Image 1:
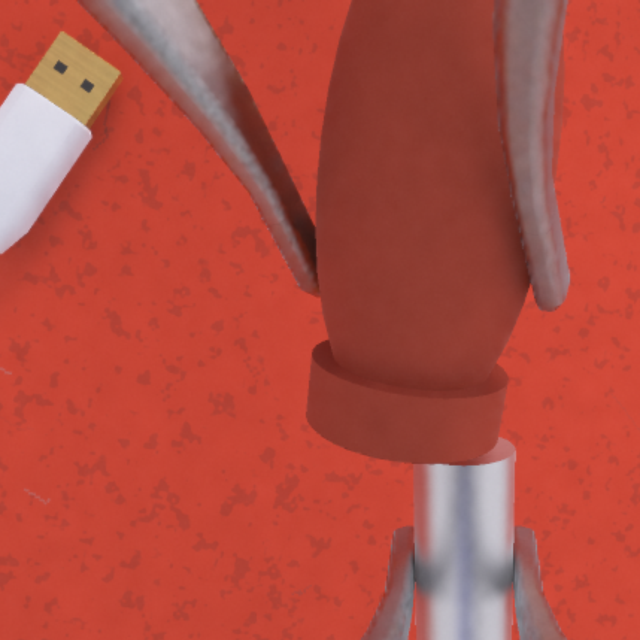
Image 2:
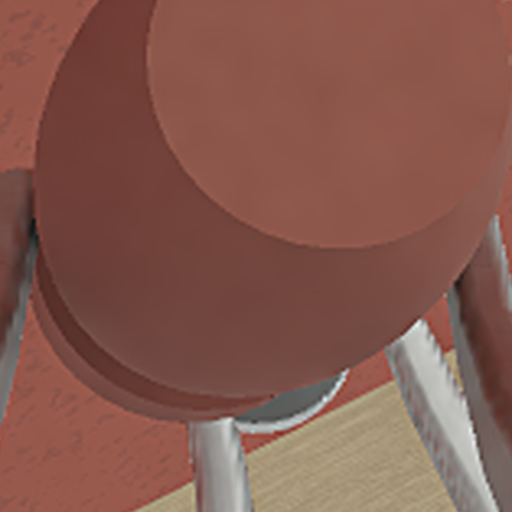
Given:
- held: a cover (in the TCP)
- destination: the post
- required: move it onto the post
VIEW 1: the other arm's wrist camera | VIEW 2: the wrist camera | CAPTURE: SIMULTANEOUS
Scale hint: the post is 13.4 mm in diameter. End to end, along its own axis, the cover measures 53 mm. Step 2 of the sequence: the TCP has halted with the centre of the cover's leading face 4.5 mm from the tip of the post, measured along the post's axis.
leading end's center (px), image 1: (402, 425)
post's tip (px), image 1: (463, 448)
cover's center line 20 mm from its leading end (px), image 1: (424, 267)
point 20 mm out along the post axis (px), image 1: (463, 295)
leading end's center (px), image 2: (186, 259)
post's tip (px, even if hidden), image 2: (265, 187)
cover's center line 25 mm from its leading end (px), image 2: (241, 186)
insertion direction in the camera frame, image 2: [0.00, 0.30, 0.95]
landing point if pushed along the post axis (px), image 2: (188, 270)
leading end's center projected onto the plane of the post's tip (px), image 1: (403, 459)
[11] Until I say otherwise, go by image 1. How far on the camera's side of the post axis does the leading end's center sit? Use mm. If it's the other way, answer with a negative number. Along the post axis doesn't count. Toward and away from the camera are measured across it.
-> 4.1
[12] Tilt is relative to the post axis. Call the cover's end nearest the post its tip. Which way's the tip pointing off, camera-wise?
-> Away from the camera.
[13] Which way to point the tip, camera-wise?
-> Toward the camera.
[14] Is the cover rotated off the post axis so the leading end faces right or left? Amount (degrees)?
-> 9° left
